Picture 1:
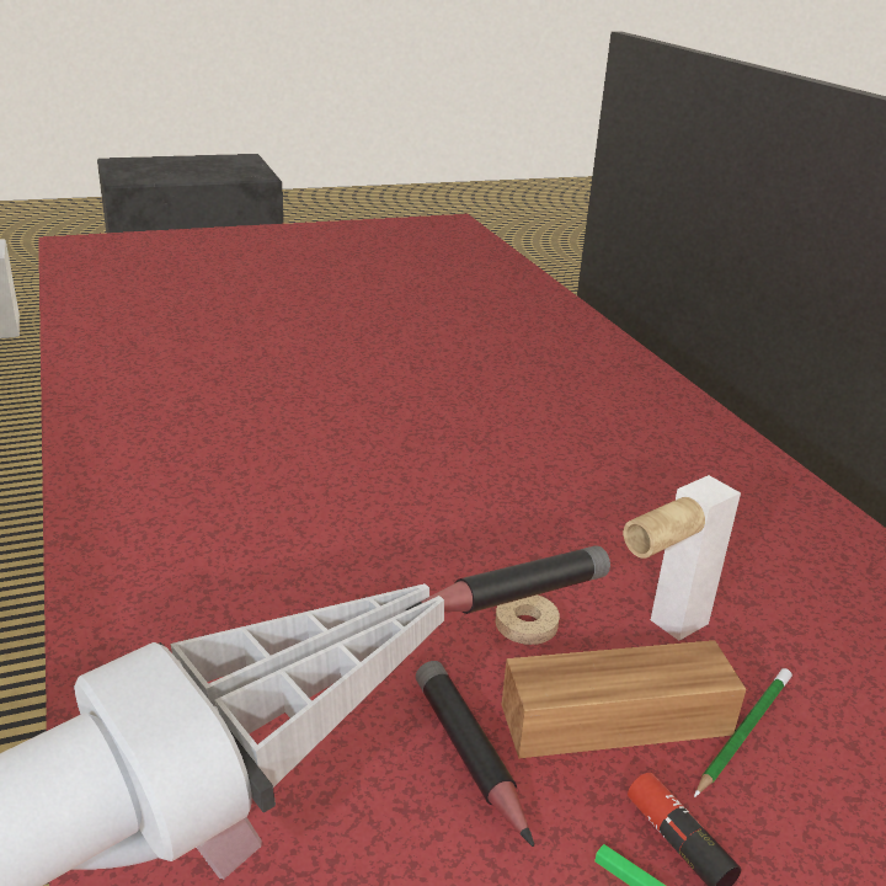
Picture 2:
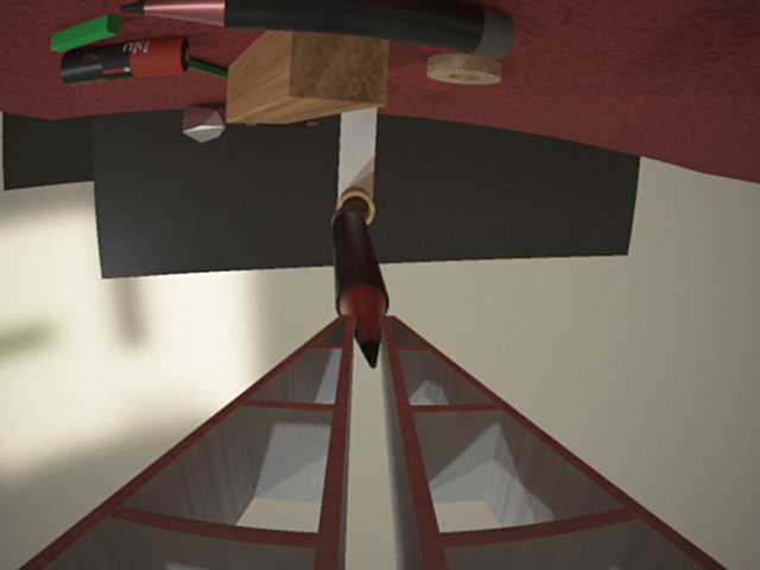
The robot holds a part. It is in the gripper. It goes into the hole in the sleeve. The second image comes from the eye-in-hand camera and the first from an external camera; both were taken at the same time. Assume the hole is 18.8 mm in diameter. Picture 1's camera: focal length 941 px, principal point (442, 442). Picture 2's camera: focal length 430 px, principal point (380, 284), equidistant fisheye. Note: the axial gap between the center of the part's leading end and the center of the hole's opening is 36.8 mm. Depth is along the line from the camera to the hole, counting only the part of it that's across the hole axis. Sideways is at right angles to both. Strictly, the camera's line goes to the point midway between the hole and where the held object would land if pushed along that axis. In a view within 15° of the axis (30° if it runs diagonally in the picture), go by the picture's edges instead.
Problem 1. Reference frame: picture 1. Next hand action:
Swing the part's back end 8° down in the image and 3° farther from the camera, pivoting on its leading end. Move the part 2.1 mm up in the image and 3.3 mm farther from the camera. Then slide it straight in.
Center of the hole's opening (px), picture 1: (638, 539)
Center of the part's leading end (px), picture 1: (599, 561)
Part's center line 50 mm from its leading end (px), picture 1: (533, 578)
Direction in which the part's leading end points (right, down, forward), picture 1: [0.82, -0.11, 0.57]
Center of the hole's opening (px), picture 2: (355, 210)
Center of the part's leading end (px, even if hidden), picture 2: (348, 221)
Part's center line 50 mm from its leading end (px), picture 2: (354, 253)
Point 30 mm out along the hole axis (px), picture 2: (355, 217)
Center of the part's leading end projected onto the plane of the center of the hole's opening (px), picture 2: (349, 212)
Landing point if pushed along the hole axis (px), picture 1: (643, 540)
